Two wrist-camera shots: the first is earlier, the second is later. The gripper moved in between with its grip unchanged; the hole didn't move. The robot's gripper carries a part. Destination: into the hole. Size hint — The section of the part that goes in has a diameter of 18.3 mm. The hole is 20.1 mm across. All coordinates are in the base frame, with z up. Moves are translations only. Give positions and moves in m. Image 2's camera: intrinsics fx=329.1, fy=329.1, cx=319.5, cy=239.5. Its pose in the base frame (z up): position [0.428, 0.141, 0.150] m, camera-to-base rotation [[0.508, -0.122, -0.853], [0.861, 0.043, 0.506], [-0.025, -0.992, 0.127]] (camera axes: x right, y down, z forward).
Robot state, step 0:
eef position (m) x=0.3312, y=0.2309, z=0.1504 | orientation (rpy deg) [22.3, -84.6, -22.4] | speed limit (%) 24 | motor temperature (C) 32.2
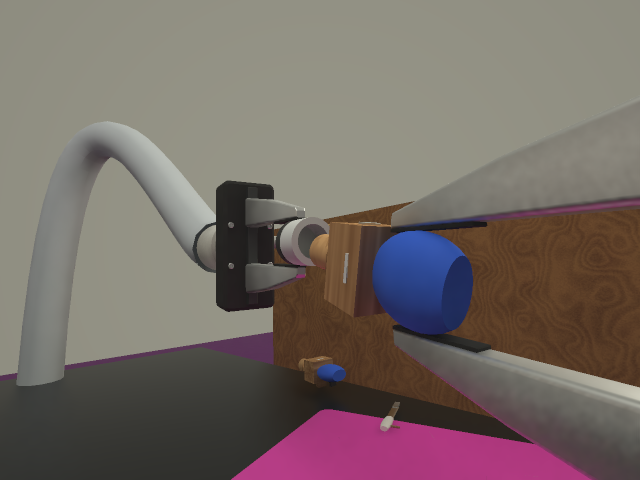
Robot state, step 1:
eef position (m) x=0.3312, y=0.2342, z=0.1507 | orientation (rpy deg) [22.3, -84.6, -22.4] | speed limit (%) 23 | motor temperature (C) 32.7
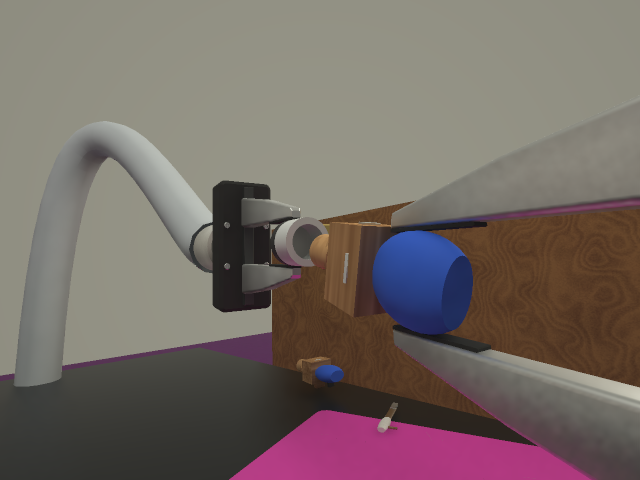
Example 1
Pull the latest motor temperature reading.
32.7 C
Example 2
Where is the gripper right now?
x=0.3312, y=0.2342, z=0.1507
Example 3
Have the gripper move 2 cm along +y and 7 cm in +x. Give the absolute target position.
x=0.4012, y=0.2542, z=0.1507
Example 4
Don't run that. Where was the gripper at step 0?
x=0.3312, y=0.2309, z=0.1504
